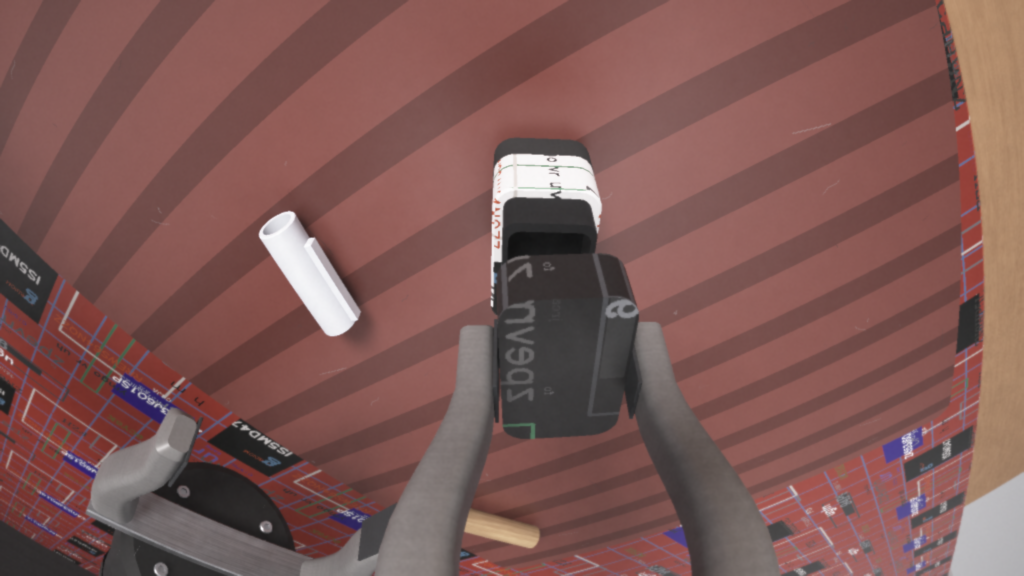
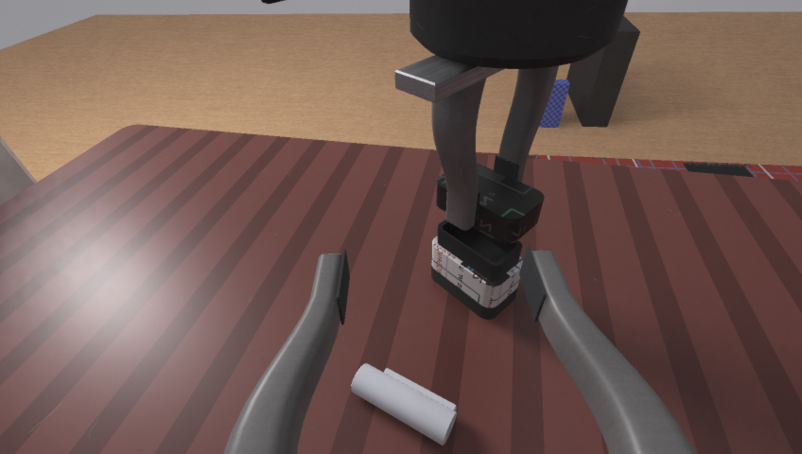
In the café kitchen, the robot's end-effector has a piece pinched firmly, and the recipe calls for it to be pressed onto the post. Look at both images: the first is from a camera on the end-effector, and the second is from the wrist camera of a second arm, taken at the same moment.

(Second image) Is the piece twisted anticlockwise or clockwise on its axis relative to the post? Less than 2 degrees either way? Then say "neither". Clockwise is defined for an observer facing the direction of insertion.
Anticlockwise
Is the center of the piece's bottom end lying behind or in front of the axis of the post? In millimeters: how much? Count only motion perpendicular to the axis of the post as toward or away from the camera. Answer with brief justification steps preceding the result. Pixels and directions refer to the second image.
The second image: leading end at x=485, y=211, post at x=478, y=235
The first image: leading end at x=558, y=332, post at x=545, y=289
Let g be the gap along the axis, d the offset away from the second image's camera, and s the offset to the right in the second image
s ≈ 1.6 mm
In the second image it looks 12.0 mm out along the axis: 0.74 g + 0.68 d = 12.0
In the first image it looks 10.2 mm out along the axis: 0.67 g - 0.34 d + 0.66 s = 10.2
Solving: g = 14.6 mm, d = 1.8 mm
Answer: Behind, 1.8 mm
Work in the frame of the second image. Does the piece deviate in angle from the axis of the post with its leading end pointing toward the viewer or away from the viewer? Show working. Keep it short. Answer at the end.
If it were straight, the piece would be seen about 51° from end-on
It's seen about 53° from end-on
Its tail end leans 53 - 51 = 2° away from the viewer, so its leading end points toward the viewer
Answer: Toward
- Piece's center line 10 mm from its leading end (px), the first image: x=562, y=364
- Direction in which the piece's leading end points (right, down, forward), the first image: [-0.04, -0.65, 0.76]
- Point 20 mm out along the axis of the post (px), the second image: x=482, y=204
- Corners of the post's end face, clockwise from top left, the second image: x=435, y=226, x=463, y=207, x=525, y=244, x=496, y=268
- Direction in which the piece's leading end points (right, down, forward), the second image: [0.02, 0.77, 0.64]
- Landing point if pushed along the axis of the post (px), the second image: x=482, y=233
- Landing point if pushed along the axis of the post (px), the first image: x=554, y=290
